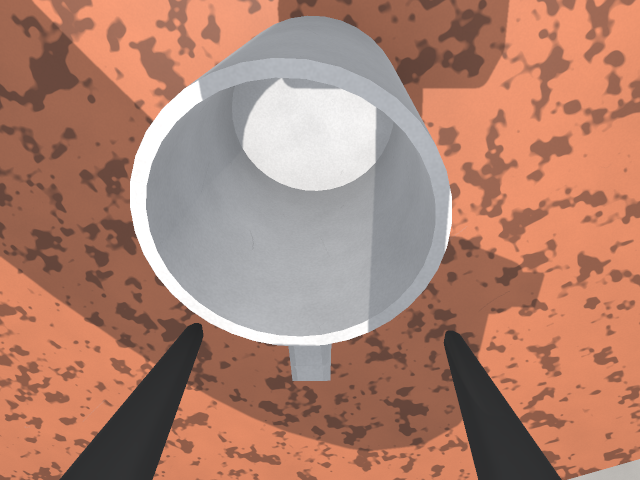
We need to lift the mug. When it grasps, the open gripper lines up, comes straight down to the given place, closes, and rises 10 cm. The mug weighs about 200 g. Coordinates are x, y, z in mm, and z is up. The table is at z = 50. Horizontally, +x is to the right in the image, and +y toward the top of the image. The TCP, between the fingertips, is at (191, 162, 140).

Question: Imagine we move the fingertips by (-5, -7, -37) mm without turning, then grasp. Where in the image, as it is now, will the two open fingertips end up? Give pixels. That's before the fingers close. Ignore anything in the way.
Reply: (219, 274) and (406, 278)

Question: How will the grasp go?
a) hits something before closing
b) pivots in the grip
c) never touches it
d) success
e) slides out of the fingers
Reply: d

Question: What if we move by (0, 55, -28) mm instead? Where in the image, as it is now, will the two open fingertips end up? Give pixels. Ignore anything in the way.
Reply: (203, 98) and (453, 101)

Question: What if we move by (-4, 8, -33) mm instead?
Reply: (213, 241) and (414, 245)

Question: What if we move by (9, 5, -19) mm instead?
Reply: (246, 276) and (463, 281)

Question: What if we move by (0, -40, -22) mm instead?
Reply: (233, 374) and (416, 380)

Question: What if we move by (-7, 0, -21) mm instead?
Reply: (199, 284) and (409, 289)

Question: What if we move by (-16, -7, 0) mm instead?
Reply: (148, 348) and (381, 356)
